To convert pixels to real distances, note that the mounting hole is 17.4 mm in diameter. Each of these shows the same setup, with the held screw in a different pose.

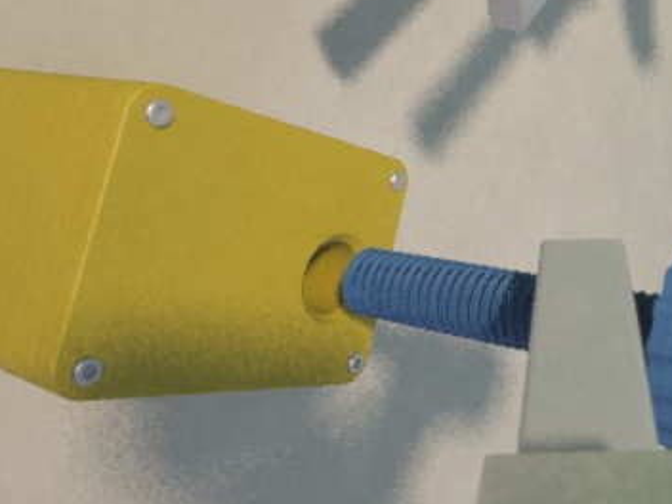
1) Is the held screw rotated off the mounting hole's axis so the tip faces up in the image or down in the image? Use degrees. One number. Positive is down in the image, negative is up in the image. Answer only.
2
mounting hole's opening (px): (337, 278)

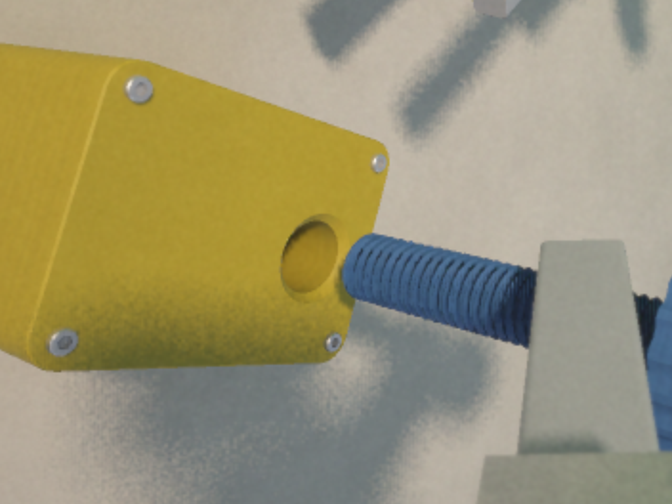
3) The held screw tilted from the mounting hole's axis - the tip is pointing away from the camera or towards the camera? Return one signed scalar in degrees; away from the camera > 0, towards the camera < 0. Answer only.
0
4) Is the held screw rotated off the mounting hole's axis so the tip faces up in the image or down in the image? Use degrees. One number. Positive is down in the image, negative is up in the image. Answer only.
0
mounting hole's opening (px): (316, 258)

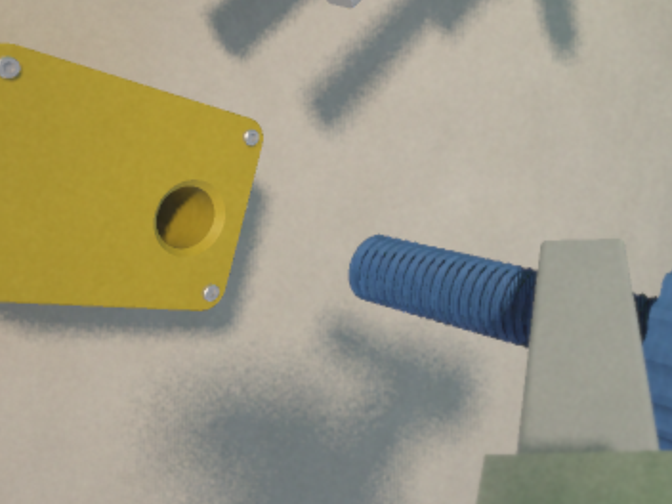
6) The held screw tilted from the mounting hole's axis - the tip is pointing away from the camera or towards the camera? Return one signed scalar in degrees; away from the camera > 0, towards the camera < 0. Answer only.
2
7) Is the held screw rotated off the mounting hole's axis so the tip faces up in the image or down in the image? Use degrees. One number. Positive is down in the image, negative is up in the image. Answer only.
-1
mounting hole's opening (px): (191, 218)

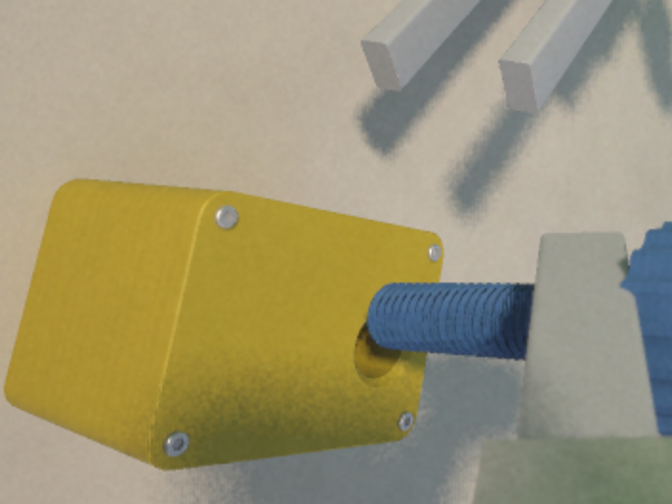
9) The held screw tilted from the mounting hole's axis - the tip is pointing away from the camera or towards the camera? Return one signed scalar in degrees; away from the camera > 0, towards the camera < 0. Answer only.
7
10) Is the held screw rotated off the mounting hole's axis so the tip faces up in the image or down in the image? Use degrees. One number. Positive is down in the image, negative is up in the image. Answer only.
5
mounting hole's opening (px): (385, 345)
